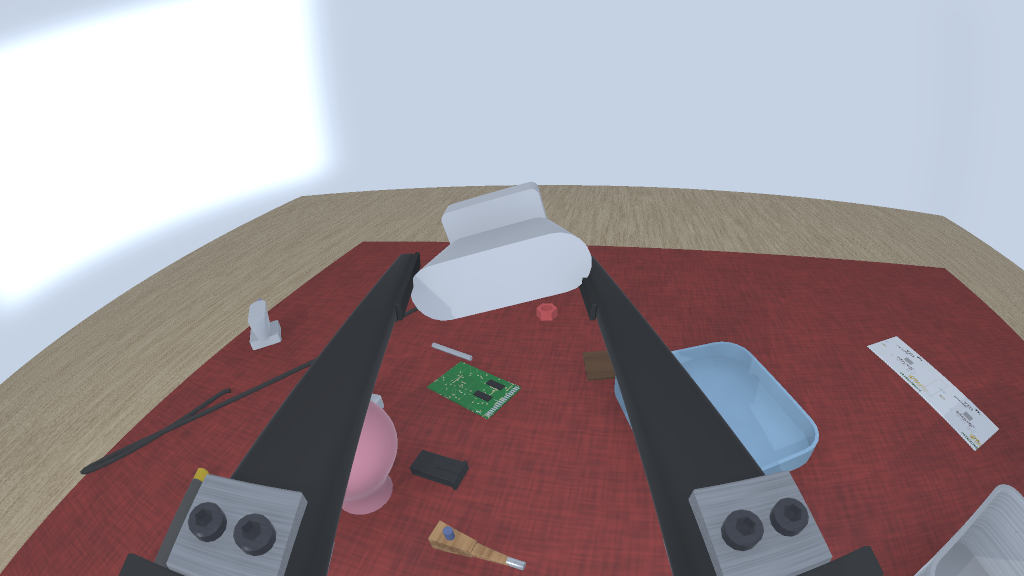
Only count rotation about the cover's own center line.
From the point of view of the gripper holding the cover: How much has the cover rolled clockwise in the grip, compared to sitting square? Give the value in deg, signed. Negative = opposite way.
-18
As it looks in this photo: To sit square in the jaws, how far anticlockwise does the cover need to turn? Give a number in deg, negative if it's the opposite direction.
-18
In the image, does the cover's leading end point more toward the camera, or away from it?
away
